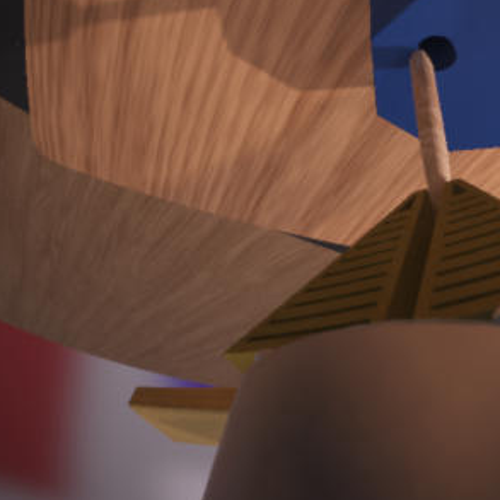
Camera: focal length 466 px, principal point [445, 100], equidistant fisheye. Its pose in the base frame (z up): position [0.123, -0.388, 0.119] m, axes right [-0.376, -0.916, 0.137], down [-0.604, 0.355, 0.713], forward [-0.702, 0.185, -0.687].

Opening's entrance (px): [436, 53]
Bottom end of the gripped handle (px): [420, 56]
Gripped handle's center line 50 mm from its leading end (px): [440, 192]
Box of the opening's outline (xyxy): [415, 35, 456, 71]
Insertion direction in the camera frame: [-0.14, -0.71, 0.69]
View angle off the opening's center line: 41°

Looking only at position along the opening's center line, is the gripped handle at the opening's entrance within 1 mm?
Yes
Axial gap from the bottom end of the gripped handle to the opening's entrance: 0 mm
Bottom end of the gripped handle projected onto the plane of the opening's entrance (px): [420, 55]

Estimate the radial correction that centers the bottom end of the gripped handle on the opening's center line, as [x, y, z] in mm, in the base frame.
[-1.8, -4.9, 0.0]

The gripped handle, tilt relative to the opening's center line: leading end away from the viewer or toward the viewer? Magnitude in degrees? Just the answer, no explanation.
0°

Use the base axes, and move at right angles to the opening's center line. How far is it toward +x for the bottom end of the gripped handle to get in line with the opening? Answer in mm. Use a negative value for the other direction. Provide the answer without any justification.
-2

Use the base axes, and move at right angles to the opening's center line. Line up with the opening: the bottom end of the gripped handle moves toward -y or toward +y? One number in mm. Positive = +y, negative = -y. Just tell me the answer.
-5

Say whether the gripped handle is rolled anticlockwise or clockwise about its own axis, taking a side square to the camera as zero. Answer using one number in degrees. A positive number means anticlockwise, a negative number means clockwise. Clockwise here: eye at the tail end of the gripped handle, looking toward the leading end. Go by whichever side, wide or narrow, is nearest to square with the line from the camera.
15

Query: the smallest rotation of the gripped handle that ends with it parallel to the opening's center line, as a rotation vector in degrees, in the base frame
[0, 0, 0]
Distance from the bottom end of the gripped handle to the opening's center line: 5 mm
